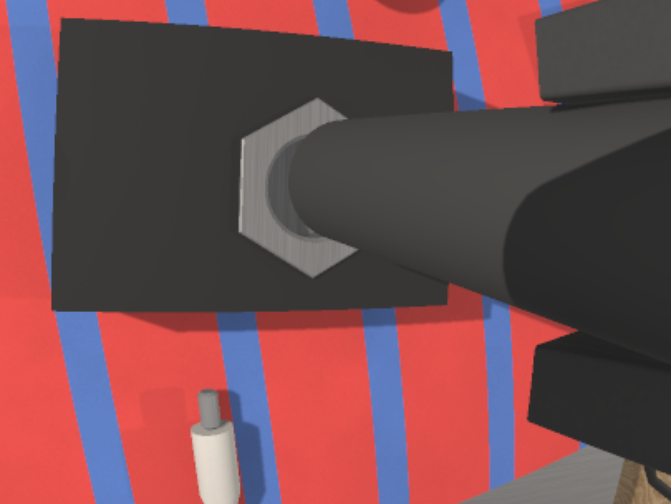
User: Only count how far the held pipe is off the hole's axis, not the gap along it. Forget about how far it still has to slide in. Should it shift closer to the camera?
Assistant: No
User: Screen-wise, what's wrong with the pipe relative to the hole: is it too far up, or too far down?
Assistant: It's too far up on the screen.
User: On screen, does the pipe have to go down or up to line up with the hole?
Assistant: Down
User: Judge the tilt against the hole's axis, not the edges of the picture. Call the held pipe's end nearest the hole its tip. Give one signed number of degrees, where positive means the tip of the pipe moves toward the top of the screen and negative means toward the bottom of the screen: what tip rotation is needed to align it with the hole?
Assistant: -4
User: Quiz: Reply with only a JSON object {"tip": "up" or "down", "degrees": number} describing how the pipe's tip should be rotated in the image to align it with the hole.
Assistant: {"tip": "down", "degrees": 4}
